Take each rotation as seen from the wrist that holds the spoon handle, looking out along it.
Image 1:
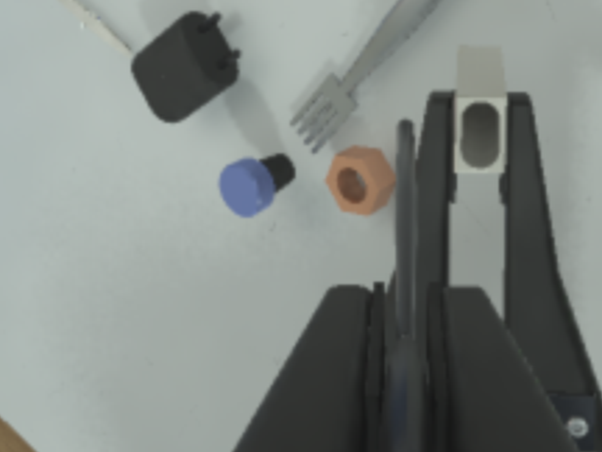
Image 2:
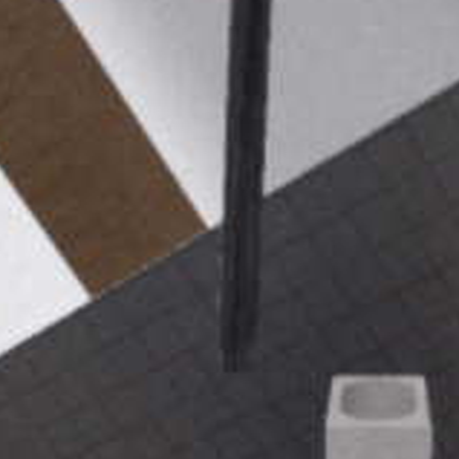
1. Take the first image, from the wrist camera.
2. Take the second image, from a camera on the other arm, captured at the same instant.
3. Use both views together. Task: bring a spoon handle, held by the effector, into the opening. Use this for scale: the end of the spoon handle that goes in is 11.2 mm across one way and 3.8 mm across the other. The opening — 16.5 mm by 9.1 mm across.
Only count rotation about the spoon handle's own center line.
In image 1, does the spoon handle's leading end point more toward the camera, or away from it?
away
